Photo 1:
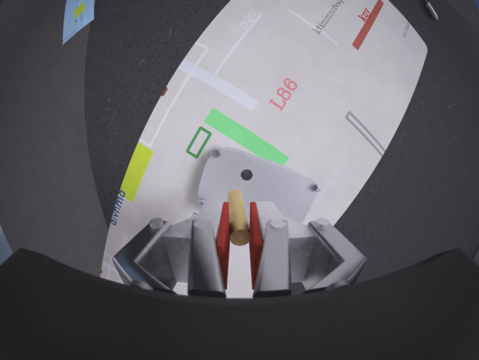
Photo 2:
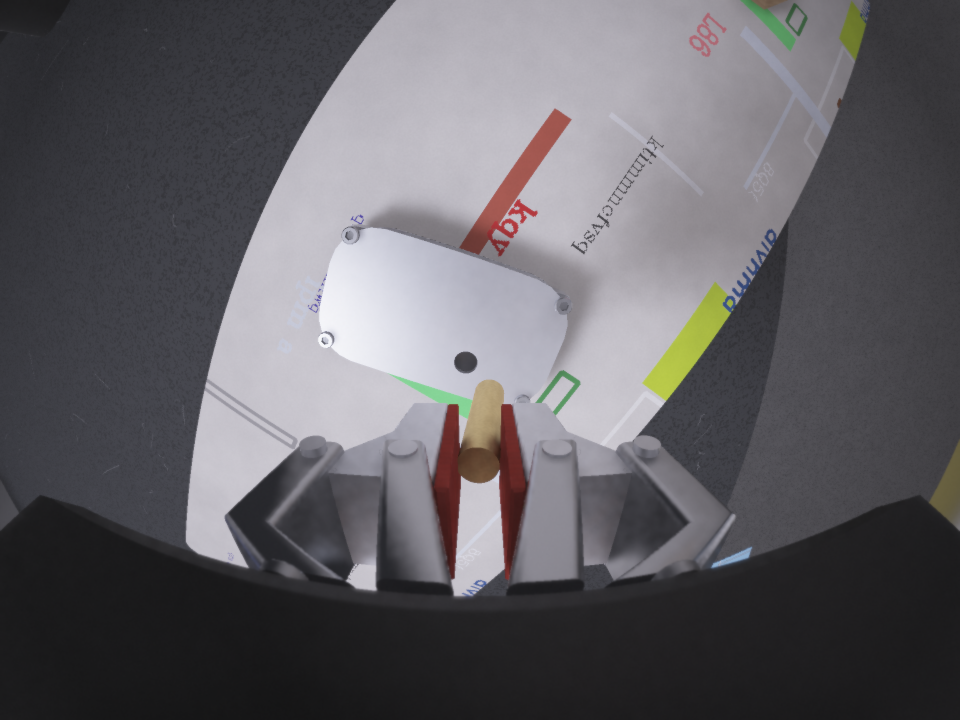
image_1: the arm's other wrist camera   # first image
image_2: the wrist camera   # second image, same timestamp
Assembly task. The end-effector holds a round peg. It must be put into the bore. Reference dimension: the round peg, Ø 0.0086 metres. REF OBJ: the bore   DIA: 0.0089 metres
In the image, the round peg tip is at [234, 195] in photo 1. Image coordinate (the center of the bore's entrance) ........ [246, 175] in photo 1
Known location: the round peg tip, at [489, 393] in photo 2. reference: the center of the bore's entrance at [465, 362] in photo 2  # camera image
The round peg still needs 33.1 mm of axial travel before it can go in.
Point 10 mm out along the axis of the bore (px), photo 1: [247, 179]
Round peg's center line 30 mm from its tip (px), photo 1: [238, 225]
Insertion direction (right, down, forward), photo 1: [0.00, -0.30, 0.96]
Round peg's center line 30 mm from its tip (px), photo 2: [481, 444]
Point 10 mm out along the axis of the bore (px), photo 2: [464, 372]
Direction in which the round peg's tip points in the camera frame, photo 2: [0.08, -0.29, 0.95]
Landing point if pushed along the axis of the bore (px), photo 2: [487, 354]
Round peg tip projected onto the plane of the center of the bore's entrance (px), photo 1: [235, 179]
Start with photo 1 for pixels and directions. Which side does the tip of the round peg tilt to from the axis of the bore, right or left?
Left
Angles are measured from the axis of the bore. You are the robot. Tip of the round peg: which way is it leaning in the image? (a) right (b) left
b
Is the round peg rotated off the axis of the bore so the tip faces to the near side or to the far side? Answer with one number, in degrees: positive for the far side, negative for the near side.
-4
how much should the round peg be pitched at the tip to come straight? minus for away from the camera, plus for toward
-4°
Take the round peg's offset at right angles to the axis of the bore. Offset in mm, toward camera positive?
-3 mm
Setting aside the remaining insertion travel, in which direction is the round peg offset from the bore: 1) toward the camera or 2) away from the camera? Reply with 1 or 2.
2
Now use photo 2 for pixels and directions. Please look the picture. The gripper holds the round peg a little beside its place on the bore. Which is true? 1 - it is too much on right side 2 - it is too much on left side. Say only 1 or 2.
1
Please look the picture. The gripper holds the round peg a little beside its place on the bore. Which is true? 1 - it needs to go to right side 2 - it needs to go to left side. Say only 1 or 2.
2
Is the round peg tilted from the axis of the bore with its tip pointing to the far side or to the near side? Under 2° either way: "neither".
Far side
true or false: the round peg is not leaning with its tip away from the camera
false
